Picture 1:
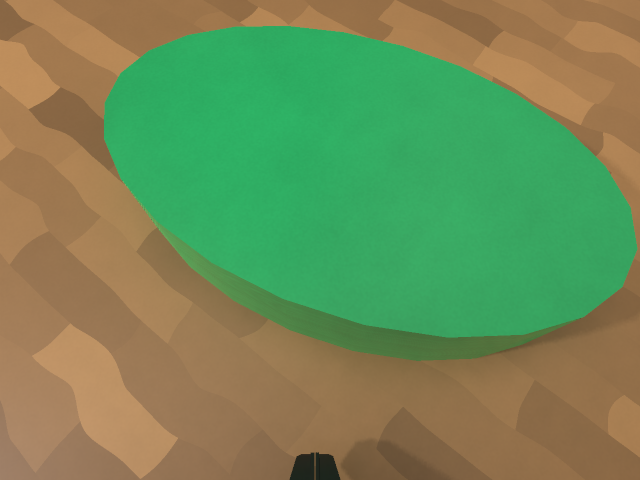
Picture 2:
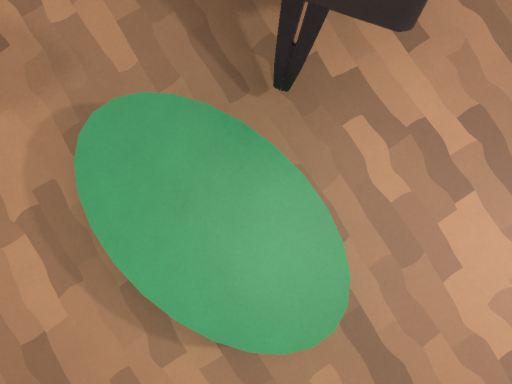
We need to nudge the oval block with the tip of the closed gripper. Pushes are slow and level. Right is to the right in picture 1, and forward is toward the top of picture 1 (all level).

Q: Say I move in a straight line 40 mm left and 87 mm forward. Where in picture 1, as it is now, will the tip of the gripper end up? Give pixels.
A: (190, 156)

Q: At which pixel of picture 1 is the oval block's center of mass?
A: (348, 183)

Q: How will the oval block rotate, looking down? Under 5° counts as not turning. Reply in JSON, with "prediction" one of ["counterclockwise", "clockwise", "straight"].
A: {"prediction": "clockwise"}
